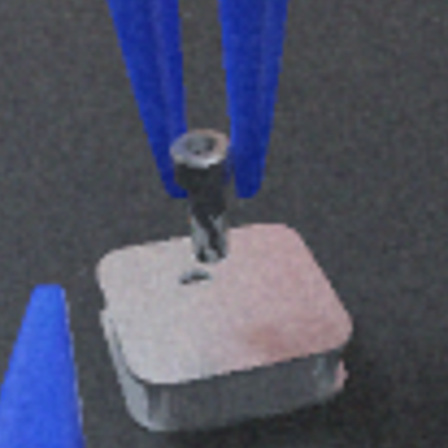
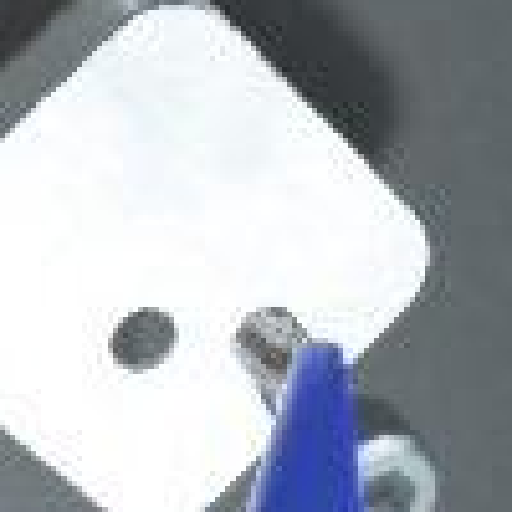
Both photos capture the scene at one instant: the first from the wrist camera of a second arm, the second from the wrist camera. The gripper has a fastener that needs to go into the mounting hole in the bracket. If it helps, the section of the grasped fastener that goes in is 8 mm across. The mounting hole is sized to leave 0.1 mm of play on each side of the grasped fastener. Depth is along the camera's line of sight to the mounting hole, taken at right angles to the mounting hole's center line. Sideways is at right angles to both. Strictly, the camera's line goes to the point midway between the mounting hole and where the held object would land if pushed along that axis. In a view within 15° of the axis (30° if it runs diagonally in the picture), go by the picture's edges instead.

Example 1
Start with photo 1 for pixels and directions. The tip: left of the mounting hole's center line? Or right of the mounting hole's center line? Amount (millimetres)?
Right, 3.4 mm

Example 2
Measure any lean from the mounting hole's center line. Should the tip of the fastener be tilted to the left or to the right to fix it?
The tip should be tilted to the left.

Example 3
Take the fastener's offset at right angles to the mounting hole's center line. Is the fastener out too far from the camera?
No

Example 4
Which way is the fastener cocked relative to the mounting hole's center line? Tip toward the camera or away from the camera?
Away

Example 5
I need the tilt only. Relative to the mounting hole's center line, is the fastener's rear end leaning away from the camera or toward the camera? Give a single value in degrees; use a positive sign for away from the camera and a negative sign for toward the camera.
-2.5
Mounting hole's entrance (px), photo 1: (196, 280)
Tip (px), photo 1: (211, 254)
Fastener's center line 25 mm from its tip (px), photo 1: (202, 161)
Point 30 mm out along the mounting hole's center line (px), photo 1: (195, 176)
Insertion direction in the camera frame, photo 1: [0.07, 0.88, 0.46]
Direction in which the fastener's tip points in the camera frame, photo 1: [0.15, 0.86, 0.49]
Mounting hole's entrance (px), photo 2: (143, 340)
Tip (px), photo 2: (263, 336)
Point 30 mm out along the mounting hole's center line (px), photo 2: (214, 489)
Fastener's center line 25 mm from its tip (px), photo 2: (362, 476)
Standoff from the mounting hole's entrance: 17.1 mm
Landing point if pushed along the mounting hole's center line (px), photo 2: (219, 264)
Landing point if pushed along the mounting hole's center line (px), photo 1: (211, 312)

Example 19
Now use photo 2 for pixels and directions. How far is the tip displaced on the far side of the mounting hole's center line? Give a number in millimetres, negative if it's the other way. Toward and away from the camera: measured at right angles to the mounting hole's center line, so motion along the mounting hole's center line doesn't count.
-3.5

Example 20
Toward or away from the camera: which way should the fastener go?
Away from the camera

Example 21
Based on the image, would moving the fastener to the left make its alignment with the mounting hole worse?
No

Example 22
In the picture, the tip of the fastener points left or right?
left

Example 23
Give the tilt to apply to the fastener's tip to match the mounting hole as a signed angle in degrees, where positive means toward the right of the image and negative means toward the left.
+2.5°
